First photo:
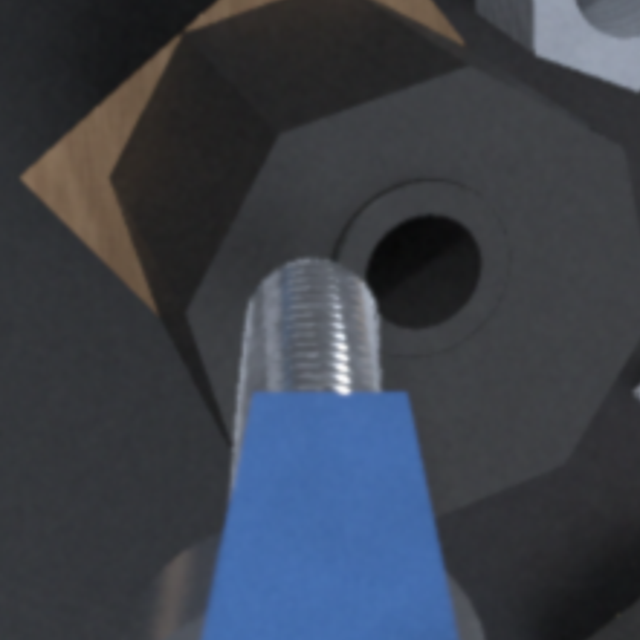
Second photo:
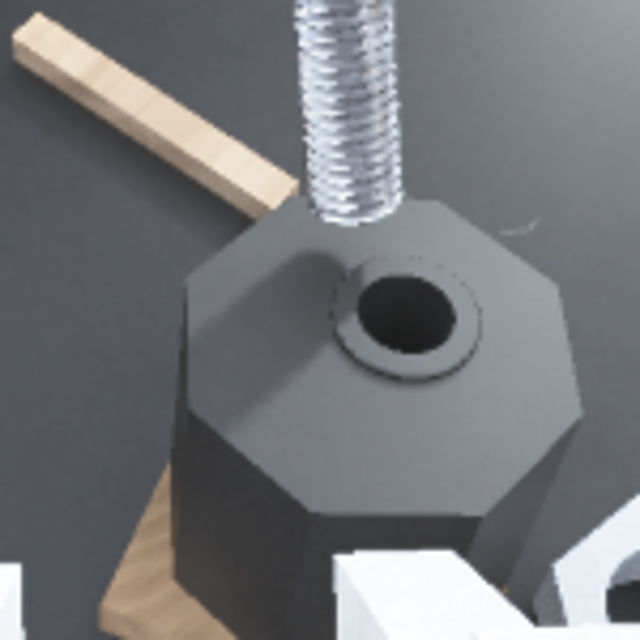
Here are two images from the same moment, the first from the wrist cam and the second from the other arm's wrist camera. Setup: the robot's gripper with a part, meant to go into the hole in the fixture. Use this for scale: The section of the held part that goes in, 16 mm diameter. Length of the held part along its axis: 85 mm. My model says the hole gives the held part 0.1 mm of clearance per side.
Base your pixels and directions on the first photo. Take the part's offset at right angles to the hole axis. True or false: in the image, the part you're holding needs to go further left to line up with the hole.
False
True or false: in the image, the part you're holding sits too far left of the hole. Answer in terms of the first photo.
True
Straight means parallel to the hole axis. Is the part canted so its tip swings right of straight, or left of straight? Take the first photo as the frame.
Right
